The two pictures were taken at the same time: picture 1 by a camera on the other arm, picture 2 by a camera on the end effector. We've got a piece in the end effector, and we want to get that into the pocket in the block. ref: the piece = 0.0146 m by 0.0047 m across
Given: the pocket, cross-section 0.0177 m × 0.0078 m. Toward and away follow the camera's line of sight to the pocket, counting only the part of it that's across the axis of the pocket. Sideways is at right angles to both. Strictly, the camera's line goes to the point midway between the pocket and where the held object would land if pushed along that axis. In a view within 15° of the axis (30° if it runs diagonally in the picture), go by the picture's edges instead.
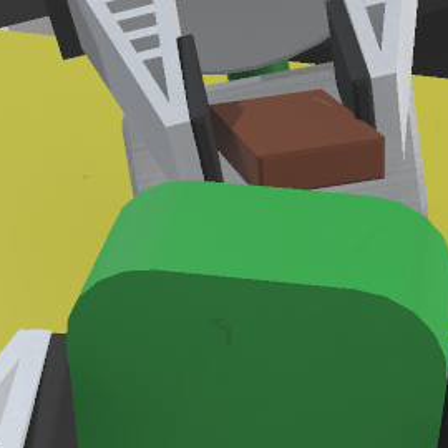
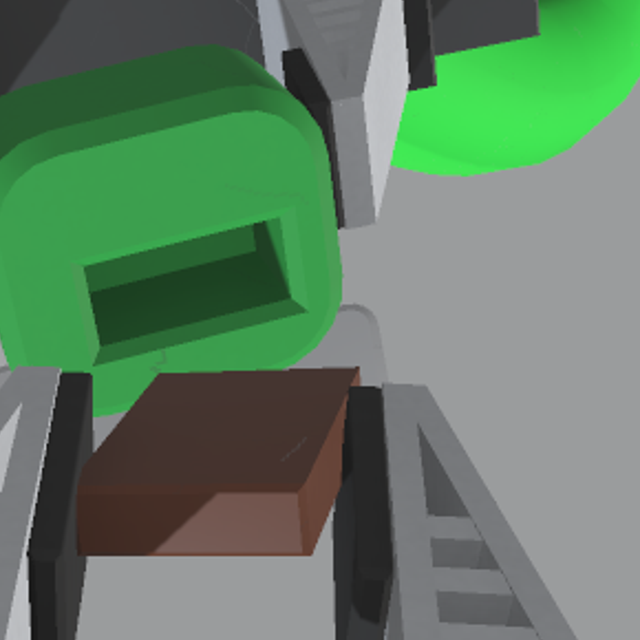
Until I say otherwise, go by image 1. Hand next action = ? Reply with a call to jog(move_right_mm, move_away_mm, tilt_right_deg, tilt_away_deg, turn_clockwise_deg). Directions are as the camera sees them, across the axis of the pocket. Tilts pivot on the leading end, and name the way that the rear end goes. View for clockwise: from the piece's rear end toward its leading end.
jog(0.4, -2.6, 23, -15, -3)
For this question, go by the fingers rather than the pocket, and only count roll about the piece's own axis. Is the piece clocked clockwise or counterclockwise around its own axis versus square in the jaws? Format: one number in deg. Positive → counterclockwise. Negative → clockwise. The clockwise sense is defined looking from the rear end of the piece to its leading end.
9
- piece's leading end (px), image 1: (323, 168)
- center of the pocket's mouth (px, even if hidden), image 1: (297, 288)
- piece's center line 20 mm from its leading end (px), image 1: (271, 120)
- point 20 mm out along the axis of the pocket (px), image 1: (324, 183)
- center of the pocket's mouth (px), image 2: (192, 287)
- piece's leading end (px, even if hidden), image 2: (261, 399)
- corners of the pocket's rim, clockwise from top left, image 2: (85, 271), (283, 221), (294, 303), (102, 351)
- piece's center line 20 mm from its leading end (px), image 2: (197, 505)
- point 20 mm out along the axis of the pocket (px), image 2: (250, 382)
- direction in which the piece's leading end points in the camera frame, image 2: [0.28, -0.40, 0.87]
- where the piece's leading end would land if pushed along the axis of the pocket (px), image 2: (177, 263)
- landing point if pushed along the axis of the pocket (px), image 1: (287, 310)
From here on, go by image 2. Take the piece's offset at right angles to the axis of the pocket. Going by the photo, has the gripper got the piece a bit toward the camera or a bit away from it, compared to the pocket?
A bit toward the camera, 3 mm.
